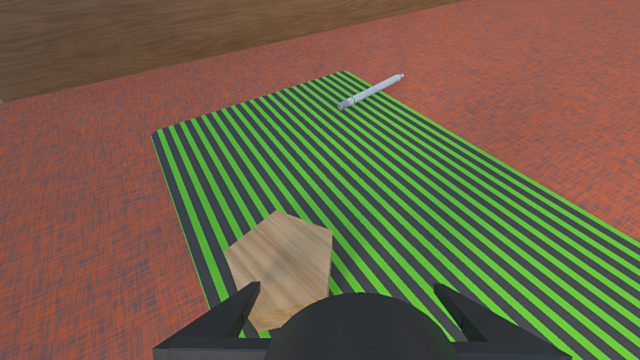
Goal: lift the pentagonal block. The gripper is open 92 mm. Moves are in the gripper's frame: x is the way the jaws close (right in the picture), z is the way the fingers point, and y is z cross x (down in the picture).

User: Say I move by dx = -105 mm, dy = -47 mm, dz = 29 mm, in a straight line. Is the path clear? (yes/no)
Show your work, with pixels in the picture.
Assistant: Path of the gripper's tip: [346, 286] to [177, 190]
Height above the table: 36 mm to 53 mm
Nothing is in the way.
Answer: yes
